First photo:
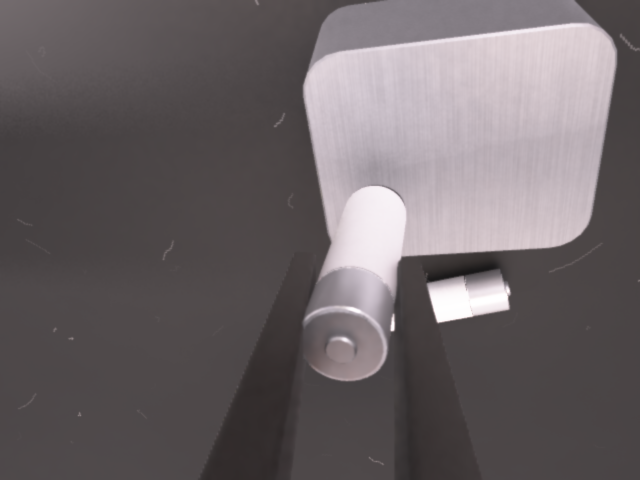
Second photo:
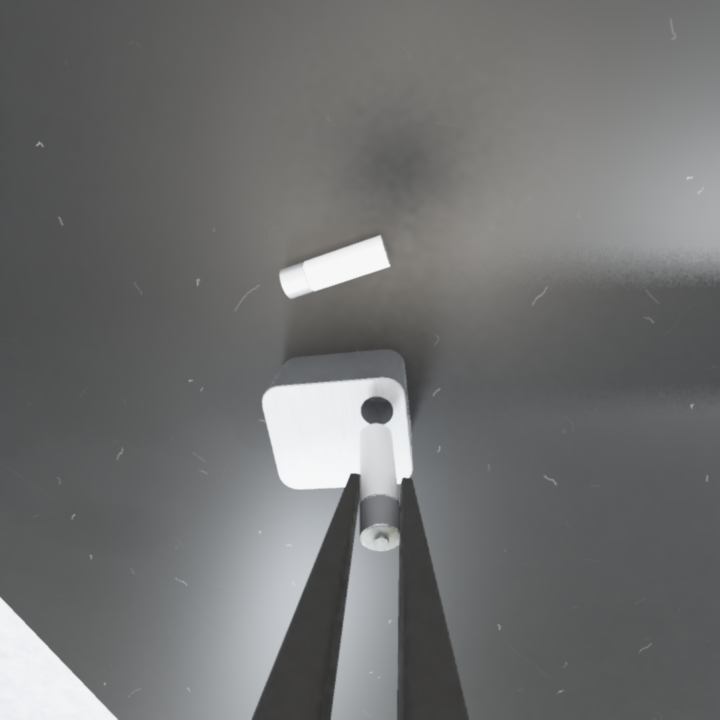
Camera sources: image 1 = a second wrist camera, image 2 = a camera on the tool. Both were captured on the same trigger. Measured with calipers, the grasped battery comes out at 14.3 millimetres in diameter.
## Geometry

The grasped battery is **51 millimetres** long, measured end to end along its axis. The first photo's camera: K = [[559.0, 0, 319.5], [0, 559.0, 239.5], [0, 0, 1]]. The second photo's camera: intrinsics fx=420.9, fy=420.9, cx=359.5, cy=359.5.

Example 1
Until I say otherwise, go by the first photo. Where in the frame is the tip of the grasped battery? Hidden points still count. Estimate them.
(375,213)

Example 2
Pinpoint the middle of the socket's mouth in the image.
(375,210)

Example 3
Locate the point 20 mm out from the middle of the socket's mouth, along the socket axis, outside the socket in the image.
(374,260)

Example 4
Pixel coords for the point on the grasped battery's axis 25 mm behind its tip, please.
(361,266)

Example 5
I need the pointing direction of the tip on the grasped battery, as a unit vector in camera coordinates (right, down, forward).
[0.19, -0.45, 0.87]

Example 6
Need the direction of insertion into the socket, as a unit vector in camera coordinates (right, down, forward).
[0.09, -0.61, 0.79]

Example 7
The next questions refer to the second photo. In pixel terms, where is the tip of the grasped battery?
(375,435)

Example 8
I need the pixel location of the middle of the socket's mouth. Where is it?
(376,411)

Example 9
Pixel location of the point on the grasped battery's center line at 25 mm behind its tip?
(378,480)

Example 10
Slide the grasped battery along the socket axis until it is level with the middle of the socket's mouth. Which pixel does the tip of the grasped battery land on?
(377,423)

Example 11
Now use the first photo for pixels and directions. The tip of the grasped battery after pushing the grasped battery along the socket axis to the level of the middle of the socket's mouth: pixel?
(375,189)

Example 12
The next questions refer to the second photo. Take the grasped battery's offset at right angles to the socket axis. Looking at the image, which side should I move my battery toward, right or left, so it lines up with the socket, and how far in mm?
Left, 0.6 mm

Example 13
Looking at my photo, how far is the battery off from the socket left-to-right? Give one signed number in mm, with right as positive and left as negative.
+0.6 mm

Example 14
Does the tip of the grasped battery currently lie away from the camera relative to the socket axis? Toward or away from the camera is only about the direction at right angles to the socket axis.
yes

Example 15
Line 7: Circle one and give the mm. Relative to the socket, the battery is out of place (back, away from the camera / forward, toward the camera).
Back, away from the camera, 6.1 mm

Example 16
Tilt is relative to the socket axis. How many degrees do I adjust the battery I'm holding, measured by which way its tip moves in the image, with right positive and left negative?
6°

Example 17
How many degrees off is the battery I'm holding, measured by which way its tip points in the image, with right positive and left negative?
-6°

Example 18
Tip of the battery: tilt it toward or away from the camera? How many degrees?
Away, 10°

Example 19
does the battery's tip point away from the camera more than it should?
no

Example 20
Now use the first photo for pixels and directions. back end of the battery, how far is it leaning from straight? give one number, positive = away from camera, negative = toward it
-10°

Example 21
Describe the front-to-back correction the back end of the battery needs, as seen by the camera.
Leaning away from the camera
